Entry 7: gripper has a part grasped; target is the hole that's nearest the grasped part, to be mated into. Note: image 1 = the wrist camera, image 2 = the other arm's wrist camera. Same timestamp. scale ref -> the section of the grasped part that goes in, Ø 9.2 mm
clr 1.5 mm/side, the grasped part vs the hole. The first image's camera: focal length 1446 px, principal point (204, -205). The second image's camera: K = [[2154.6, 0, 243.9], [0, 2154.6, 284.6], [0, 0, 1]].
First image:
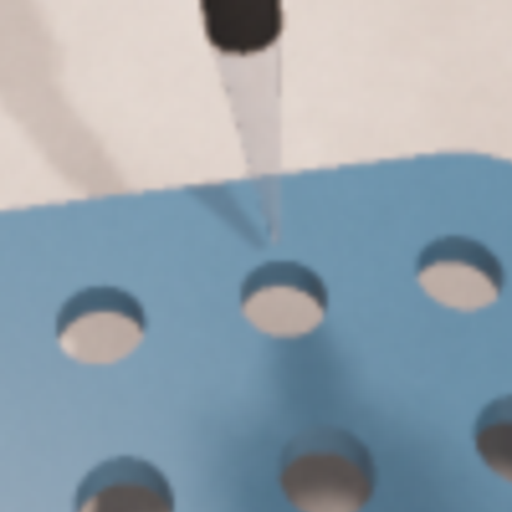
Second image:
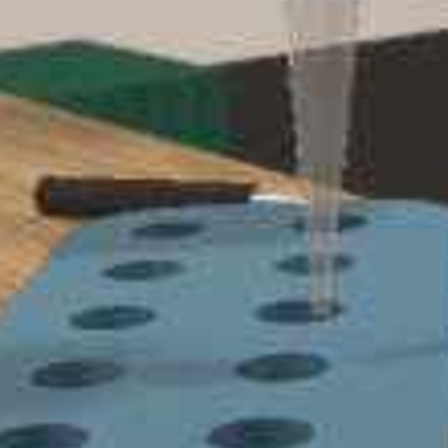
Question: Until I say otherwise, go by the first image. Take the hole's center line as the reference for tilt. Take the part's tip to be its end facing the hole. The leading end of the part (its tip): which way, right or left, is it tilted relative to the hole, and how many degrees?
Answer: Right, 8°
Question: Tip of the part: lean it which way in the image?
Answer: Left
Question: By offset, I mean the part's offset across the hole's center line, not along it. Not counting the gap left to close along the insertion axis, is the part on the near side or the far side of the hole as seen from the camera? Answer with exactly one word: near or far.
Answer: far
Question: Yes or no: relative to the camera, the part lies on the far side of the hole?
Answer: Yes
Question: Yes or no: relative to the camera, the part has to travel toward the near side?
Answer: Yes
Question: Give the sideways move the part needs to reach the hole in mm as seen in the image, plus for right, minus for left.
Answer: +1.5 mm
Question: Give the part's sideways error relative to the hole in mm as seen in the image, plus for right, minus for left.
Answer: -1.5 mm
